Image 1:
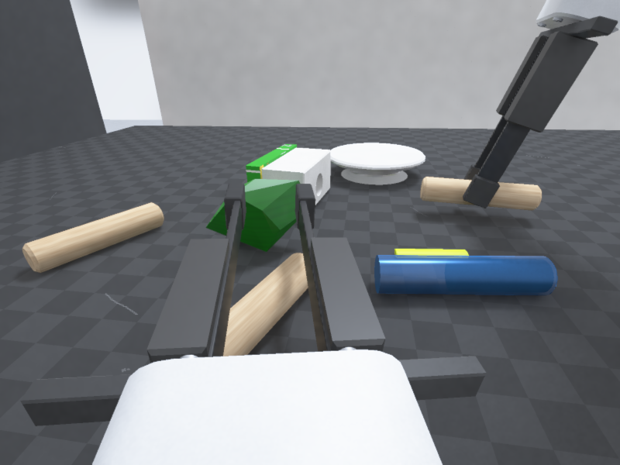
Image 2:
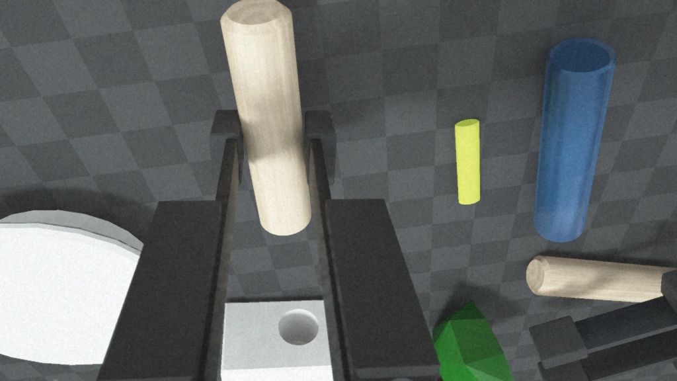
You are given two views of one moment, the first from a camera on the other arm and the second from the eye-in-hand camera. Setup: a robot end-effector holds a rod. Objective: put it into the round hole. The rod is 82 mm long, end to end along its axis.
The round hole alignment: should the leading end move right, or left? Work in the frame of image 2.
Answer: right
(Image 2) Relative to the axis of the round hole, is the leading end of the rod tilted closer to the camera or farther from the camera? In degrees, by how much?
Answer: 1.4° closer
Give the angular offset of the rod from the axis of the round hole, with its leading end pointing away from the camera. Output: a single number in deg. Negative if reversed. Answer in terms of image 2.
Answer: -1.4
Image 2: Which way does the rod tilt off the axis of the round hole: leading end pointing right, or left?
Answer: right
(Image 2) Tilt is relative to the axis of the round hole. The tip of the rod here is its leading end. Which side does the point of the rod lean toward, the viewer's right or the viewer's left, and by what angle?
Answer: The viewer's right, 6.1°
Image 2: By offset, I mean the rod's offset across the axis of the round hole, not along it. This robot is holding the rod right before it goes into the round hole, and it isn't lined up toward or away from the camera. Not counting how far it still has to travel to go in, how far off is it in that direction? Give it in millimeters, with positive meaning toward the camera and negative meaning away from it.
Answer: +2.8 mm
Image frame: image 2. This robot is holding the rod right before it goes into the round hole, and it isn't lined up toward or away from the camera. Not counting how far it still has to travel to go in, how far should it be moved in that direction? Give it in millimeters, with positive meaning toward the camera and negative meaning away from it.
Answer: -2.8 mm
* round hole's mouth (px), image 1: (319, 184)
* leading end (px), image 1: (421, 188)
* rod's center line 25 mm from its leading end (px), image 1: (455, 191)
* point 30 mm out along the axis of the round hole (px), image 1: (354, 187)
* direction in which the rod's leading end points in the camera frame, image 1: [-0.98, -0.11, 0.19]
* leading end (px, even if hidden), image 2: (286, 219)
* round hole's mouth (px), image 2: (298, 326)
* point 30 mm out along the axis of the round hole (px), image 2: (300, 292)
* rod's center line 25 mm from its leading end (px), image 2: (278, 169)
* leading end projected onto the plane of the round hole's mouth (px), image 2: (284, 331)
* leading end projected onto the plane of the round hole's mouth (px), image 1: (321, 179)
